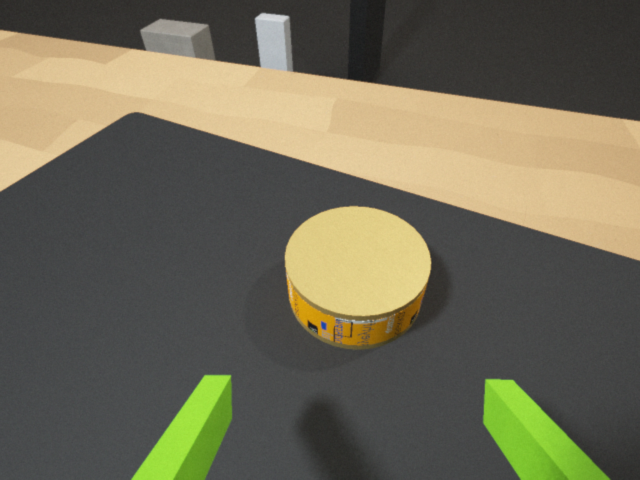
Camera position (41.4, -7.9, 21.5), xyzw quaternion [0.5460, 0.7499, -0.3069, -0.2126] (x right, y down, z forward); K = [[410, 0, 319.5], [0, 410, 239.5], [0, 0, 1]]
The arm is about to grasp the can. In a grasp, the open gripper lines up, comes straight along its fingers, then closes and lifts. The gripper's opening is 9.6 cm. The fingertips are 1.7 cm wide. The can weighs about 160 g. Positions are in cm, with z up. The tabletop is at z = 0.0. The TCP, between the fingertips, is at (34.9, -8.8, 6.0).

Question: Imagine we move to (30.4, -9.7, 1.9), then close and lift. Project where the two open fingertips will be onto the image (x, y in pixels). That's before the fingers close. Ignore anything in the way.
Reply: (268, 344) and (449, 346)

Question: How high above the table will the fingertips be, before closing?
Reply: 1.9 cm

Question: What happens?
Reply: The fingers miss it, and close on air.
